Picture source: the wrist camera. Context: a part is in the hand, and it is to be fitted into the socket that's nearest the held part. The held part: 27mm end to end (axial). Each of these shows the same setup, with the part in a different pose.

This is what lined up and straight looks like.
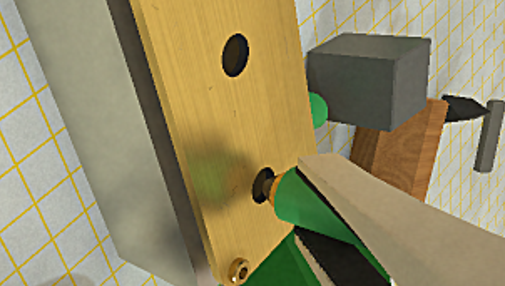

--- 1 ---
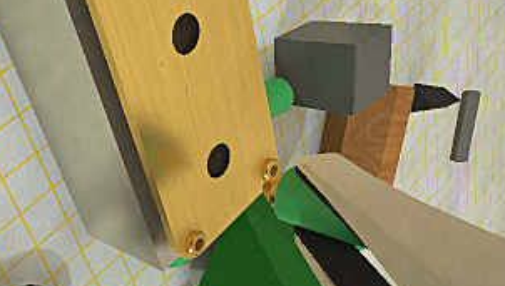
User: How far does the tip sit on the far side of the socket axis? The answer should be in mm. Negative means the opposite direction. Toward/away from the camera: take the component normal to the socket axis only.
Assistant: 3
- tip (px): (267, 186)
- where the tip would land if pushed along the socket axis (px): (223, 173)
